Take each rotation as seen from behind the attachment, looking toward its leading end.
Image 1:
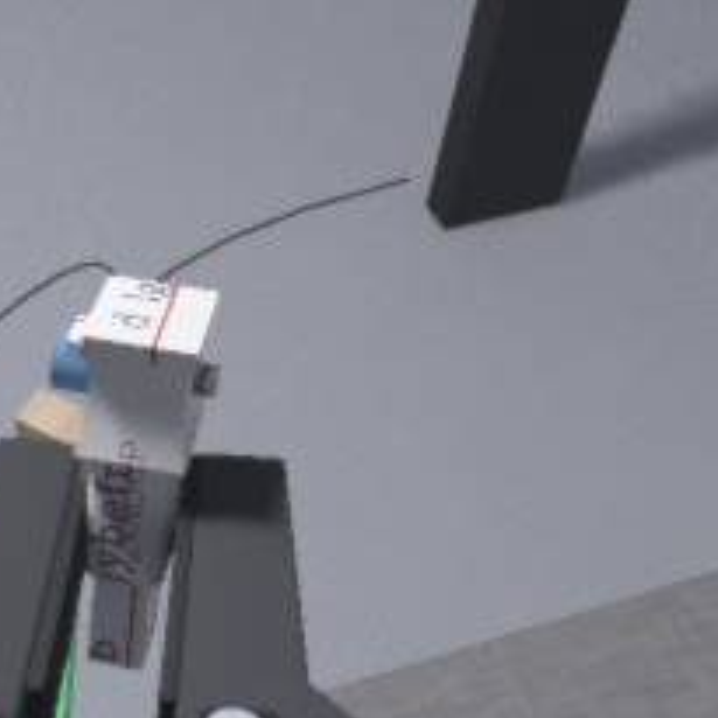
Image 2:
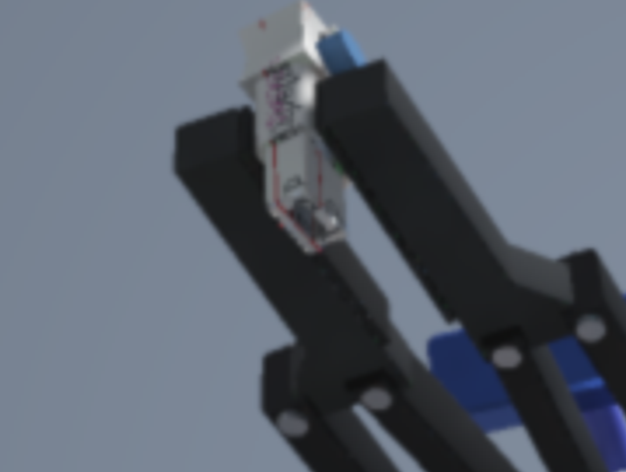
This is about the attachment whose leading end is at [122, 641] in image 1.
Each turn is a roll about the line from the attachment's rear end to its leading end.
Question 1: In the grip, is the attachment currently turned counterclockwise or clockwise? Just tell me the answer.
clockwise
